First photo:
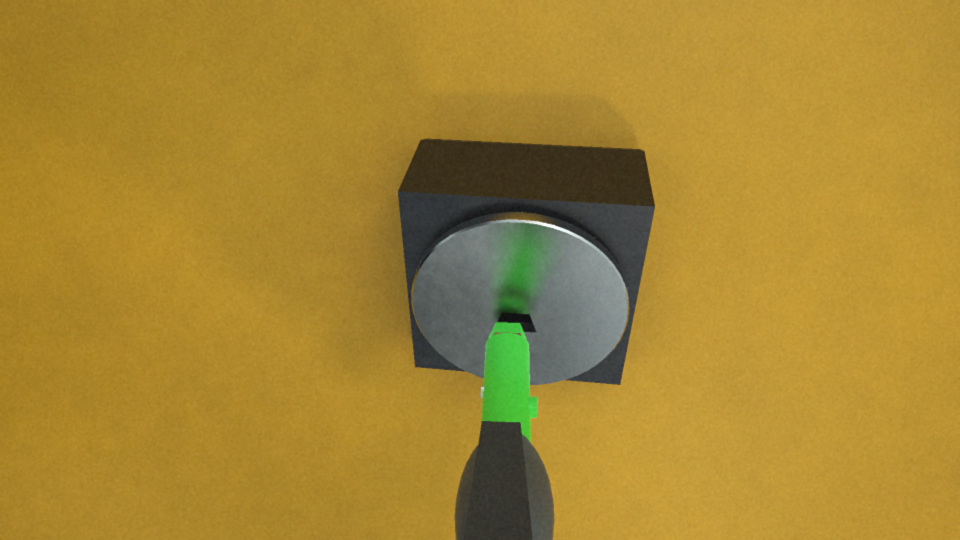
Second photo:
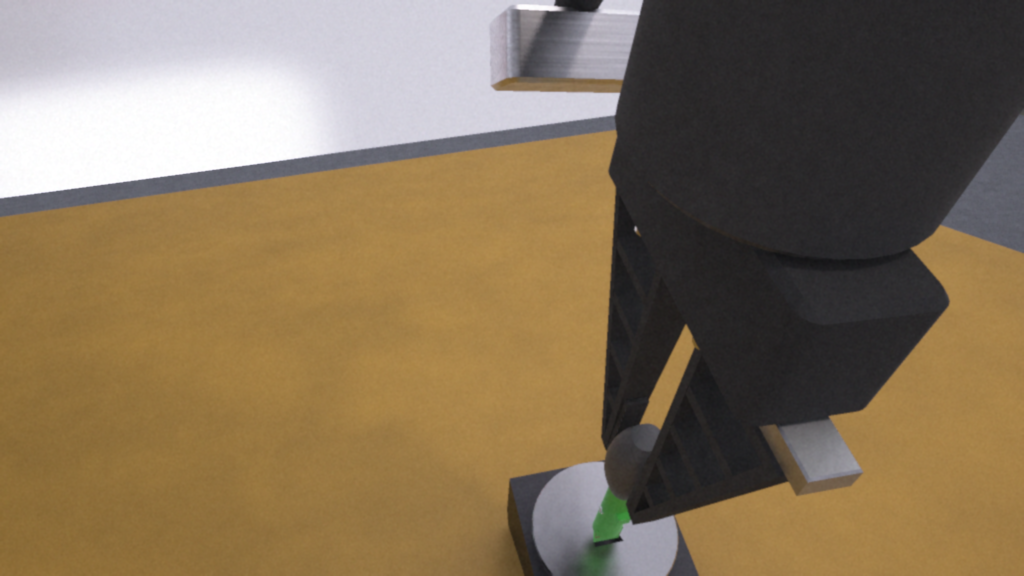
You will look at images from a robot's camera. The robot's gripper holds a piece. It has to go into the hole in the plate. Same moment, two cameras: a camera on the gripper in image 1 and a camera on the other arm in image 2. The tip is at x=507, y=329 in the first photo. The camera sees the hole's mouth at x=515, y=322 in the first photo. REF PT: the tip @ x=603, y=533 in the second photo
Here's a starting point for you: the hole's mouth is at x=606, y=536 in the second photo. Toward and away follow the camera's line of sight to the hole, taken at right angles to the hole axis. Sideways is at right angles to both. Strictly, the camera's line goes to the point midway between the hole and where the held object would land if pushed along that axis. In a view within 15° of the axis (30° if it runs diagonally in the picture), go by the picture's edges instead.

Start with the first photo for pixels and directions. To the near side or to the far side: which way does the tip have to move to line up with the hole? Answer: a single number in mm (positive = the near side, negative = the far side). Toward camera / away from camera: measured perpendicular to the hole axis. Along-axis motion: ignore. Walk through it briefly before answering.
The first photo: tip at x=507, y=329, hole at x=515, y=322
The second photo: tip at x=603, y=533, hole at x=606, y=536
Let g be the gap along the axis, d the offset away from the first photo's camera, and s the offset to the right in the first photo
s ≈ -1.7 mm
In the first photo it looks 2.0 mm out along the axis: 0.68 g + 0.74 d + 0.01 s = 2.0
In the second photo it looks 0.3 mm out along the axis: 0.43 g - 0.77 d + 0.48 s = 0.3
Solving: g = 2.8 mm, d = 0.1 mm
Answer: +0.1
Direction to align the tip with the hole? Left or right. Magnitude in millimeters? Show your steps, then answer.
Tip at x=507, y=329, hole at x=515, y=322
Gap along the axis ≈ 2.9 mm
Pushed straight in, it lands at x=508, y=321
Its miss has a component of 6.8 px left
Scale that way ≈ 4.09 px/mm
Offset = 6.8 / 4.09 = 1.7 mm
Answer: right, 1.7 mm
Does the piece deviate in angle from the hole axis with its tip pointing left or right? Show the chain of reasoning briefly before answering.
Tip at x=507, y=329
20 mm back along its center line: x=506, y=393
If it were straight, that would be at x=499, y=392
The difference has a component of 6.7 px right
At about 4.63 px/mm, that's 6.7 / 4.63 = 1.4 mm
Its back end leans asin(1.4 / 20) = 4° that way, so its tip points left
Answer: left
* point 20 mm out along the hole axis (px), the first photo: x=508, y=383
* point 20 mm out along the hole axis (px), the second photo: x=615, y=510
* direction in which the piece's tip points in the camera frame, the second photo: [-0.11, 0.69, 0.72]
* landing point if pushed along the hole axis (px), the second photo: x=602, y=537
